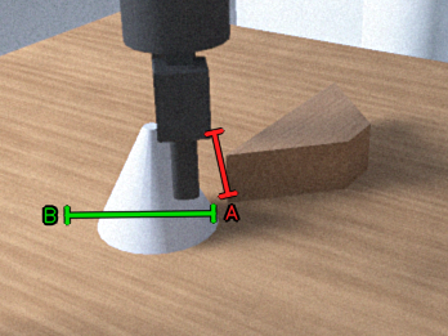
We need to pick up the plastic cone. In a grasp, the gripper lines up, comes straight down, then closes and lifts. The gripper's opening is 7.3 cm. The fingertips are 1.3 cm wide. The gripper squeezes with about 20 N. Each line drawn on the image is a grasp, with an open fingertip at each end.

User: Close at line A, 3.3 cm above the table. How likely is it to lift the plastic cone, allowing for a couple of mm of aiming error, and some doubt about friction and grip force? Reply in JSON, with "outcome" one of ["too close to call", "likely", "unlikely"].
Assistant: {"outcome": "unlikely"}
